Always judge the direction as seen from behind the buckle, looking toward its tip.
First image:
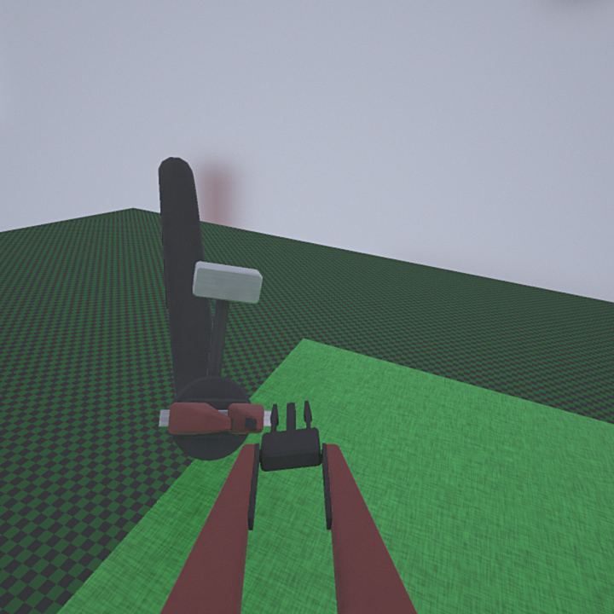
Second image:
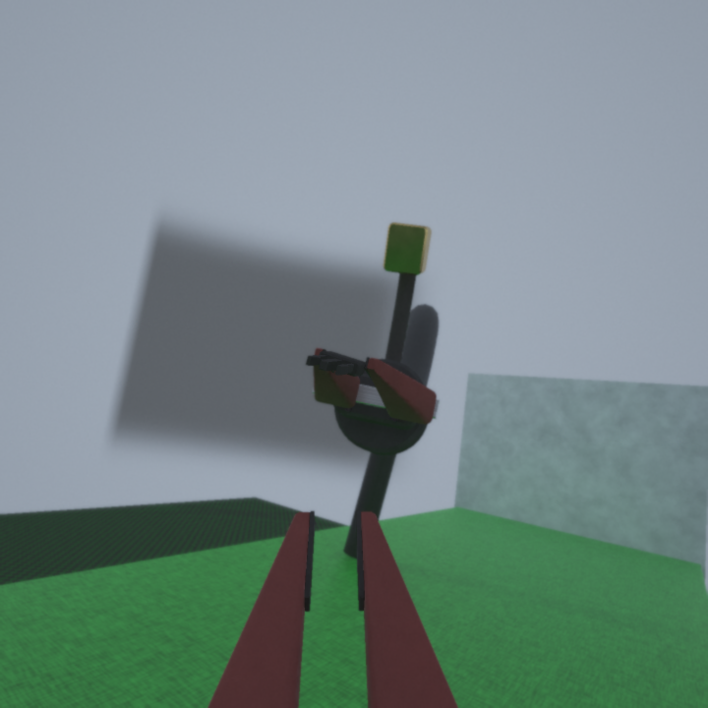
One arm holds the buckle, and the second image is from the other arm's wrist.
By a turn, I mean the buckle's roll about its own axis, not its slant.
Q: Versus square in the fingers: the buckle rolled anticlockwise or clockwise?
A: anticlockwise
